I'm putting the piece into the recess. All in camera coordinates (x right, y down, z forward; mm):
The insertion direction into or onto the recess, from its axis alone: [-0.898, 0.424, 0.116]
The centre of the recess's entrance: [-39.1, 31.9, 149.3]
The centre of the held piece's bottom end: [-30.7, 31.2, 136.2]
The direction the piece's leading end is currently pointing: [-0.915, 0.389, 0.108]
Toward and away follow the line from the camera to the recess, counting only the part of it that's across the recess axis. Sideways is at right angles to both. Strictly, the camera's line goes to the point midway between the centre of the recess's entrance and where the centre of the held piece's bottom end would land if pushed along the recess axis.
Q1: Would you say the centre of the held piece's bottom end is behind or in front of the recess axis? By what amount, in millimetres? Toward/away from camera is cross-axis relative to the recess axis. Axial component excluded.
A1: 12 mm in front
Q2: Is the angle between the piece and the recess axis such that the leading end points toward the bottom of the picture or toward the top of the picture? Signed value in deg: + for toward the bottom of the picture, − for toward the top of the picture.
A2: -2
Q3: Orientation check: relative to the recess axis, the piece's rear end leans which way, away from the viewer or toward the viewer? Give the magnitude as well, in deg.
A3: 1° away
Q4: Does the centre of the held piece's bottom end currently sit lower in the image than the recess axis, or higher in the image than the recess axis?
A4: lower
